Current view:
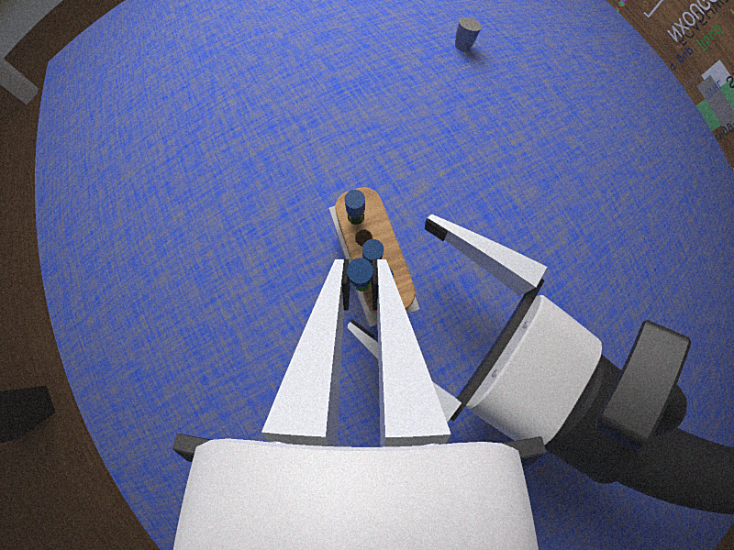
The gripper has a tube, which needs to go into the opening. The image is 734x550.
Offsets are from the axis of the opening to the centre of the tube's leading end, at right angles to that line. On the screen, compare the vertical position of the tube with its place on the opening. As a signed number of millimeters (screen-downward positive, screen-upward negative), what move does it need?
-26 mm
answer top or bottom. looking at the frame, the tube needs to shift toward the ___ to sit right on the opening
top
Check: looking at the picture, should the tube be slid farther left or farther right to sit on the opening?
Farther right
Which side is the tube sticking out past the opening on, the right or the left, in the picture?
left
